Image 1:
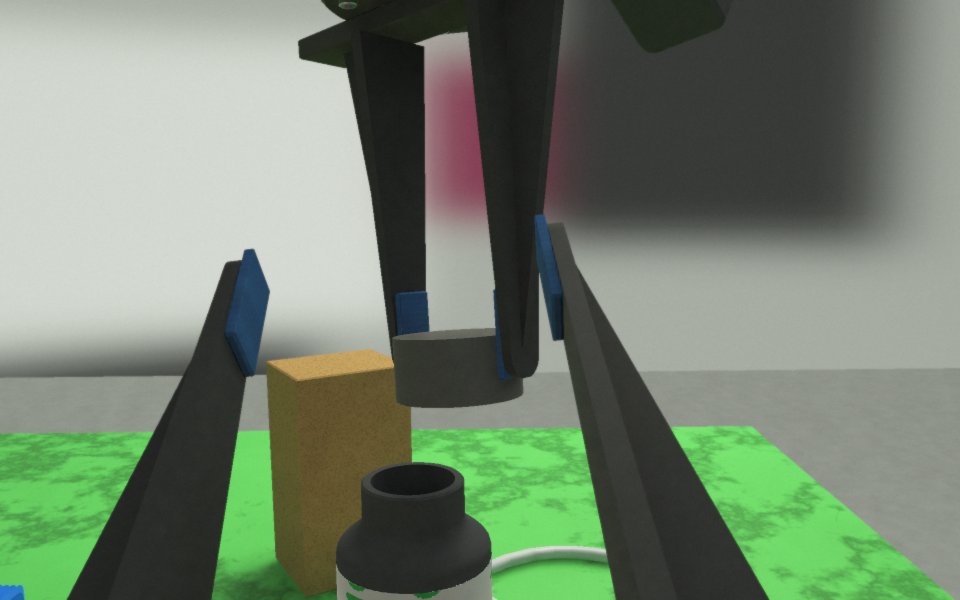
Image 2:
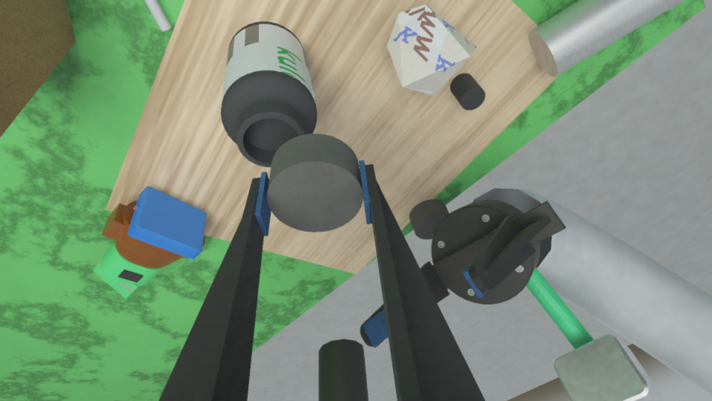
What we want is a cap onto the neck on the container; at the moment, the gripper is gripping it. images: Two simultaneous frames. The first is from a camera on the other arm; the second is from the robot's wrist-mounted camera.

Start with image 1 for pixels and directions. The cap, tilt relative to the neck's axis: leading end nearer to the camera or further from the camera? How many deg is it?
nearer, 6°

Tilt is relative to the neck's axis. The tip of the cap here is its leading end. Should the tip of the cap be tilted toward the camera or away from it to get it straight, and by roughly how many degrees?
Away from the camera, 6°

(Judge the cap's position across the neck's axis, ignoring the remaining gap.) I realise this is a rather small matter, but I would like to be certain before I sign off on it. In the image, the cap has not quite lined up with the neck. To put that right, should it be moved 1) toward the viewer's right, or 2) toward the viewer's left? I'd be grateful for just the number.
2

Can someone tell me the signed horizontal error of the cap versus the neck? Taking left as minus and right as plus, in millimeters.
+13 mm

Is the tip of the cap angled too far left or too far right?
Too far right

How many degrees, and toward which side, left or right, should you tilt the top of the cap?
2 degrees, right

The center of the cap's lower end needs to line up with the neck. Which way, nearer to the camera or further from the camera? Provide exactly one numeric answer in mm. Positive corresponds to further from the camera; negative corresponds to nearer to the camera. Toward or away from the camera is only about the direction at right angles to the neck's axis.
11

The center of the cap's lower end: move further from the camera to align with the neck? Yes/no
yes
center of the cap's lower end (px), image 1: (460, 396)
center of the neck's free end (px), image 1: (412, 479)
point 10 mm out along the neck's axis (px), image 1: (412, 445)
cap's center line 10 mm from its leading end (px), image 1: (457, 359)
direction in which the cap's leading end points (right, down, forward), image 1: [0.06, 1.00, 0.03]
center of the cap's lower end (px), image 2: (315, 170)
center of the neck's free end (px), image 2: (271, 142)
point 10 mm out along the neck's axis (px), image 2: (272, 156)
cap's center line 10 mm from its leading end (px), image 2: (315, 187)
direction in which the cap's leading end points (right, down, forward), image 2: [-0.07, -0.68, 0.73]
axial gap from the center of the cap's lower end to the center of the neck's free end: 26 mm
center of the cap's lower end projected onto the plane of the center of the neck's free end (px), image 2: (309, 131)
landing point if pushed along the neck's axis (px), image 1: (461, 491)
